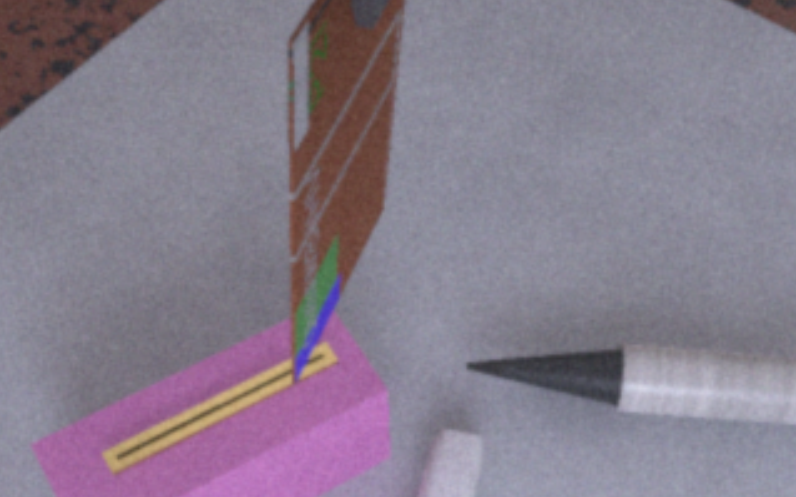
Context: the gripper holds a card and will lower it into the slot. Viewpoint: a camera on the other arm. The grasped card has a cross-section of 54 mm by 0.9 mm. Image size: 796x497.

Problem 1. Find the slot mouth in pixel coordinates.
(222, 405)
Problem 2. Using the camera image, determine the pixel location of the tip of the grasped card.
(340, 291)
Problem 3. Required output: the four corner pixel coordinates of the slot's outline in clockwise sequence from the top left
(119, 454), (318, 354), (321, 358), (121, 458)
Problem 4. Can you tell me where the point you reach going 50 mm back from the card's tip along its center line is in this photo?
(349, 117)
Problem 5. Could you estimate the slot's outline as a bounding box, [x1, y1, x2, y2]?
[119, 354, 321, 458]
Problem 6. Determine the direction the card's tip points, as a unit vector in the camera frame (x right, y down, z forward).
[-0.11, 0.49, 0.87]
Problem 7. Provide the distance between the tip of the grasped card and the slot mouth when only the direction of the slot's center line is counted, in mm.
23.8 mm
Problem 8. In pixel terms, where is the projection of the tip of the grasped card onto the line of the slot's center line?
(204, 351)
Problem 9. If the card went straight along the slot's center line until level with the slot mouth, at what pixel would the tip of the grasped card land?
(346, 349)
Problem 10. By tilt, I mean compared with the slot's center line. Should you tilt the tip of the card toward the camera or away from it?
away
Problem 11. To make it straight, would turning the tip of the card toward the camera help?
No
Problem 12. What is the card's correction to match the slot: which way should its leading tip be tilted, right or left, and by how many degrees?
Right, 6 degrees
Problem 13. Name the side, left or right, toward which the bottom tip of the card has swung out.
left
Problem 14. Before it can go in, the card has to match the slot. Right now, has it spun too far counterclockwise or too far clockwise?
counterclockwise
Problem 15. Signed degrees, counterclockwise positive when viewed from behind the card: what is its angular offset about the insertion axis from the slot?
+39
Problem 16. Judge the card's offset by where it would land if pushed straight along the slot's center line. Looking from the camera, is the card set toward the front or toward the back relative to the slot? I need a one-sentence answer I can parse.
It is set toward the back.
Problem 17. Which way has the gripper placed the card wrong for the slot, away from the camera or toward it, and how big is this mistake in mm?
Away from the camera, 8.6 mm.
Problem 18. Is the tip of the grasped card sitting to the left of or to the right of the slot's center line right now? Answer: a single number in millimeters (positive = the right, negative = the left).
+31.6
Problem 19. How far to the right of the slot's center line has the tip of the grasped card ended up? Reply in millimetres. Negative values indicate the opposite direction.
+31.6
